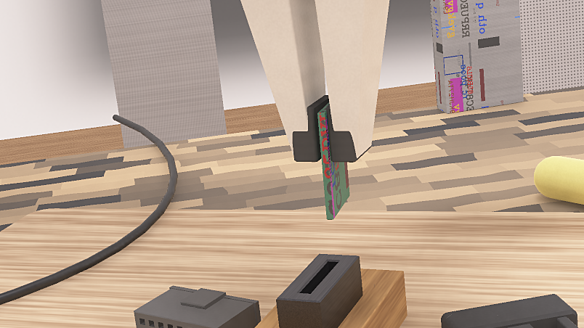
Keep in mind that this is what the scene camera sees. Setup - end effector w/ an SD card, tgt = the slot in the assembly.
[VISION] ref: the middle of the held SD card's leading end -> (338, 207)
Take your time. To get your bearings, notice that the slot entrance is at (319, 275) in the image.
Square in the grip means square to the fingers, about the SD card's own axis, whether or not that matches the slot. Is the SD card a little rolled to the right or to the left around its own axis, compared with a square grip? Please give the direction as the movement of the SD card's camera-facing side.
right
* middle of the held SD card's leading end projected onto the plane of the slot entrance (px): (344, 270)
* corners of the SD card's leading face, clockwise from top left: (343, 196), (349, 196), (333, 219), (326, 219)
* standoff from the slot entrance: 20.3 mm
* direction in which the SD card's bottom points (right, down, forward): [0.10, 0.96, 0.25]
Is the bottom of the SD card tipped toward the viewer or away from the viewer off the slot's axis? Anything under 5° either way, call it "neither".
neither
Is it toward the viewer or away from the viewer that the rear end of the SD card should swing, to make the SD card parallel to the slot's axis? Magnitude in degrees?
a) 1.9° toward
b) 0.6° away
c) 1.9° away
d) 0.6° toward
a
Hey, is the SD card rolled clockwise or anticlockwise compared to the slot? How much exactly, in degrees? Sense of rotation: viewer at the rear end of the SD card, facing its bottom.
anticlockwise, 7.8°
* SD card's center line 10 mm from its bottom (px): (336, 175)
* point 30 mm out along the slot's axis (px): (309, 182)
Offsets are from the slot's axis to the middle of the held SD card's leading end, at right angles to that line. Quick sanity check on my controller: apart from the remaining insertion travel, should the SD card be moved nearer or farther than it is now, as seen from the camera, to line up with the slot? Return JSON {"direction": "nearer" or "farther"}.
{"direction": "nearer"}
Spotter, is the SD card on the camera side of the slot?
No
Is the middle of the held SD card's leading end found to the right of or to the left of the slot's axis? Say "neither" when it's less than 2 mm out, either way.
right
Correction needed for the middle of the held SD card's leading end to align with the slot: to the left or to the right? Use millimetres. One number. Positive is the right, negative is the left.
-8.0
